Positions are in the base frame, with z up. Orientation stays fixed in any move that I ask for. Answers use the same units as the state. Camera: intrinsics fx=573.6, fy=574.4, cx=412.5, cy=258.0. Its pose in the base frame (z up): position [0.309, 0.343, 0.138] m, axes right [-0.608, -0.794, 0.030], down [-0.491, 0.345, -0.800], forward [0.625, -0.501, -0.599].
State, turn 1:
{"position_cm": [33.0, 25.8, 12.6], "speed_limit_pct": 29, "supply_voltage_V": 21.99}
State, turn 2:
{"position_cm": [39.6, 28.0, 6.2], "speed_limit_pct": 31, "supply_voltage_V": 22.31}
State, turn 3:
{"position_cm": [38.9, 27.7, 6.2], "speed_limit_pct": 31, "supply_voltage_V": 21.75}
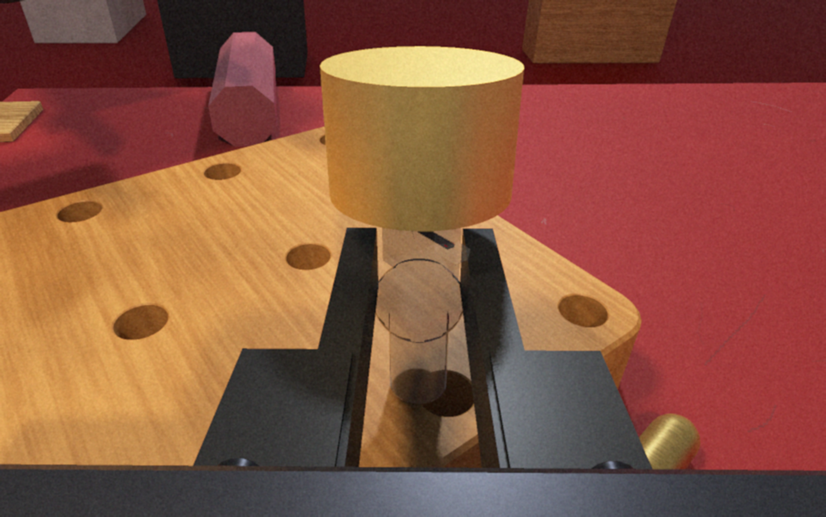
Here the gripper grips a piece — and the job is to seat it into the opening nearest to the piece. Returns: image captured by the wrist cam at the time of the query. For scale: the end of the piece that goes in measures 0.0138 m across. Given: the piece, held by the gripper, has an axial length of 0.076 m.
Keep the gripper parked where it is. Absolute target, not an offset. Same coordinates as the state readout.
[38.9, 27.7, 6.2]
